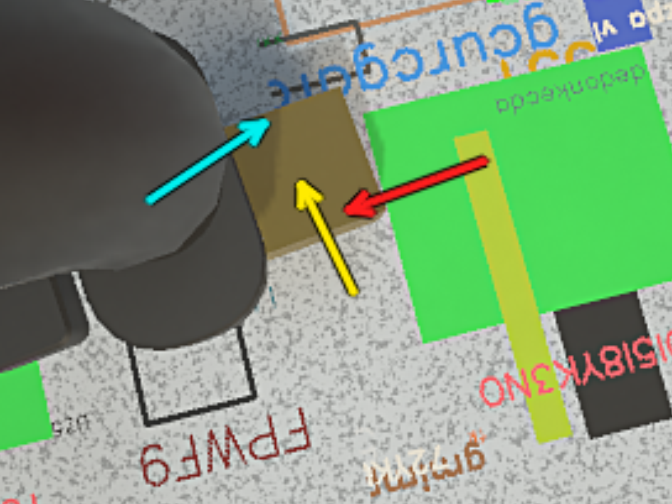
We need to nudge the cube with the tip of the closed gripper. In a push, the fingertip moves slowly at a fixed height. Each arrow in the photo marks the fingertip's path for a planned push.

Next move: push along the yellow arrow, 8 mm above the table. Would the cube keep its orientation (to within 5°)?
Yes.
